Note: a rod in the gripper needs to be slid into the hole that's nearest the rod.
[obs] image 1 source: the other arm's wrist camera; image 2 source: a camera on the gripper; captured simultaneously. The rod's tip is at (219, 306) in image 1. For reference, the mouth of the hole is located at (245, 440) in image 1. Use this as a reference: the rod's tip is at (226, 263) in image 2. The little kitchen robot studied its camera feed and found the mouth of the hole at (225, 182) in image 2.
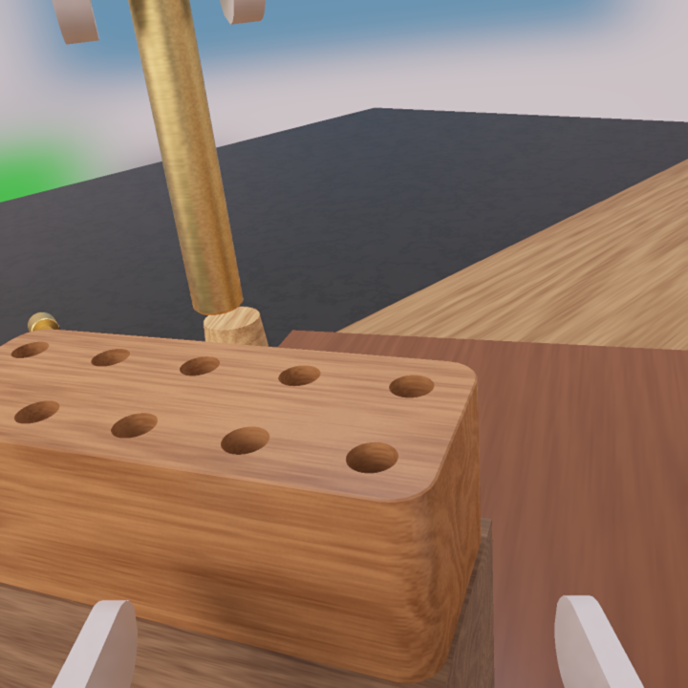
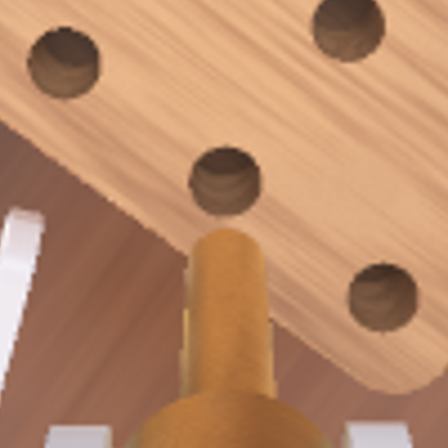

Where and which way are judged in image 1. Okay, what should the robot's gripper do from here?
It's lined up and straight, so slide it straight in.
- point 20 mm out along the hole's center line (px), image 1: (228, 354)
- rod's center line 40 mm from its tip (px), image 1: (175, 81)
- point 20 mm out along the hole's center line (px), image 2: (226, 233)
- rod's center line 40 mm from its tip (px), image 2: (227, 424)
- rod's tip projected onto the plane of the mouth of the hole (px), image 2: (225, 182)
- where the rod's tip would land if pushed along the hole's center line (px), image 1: (245, 440)
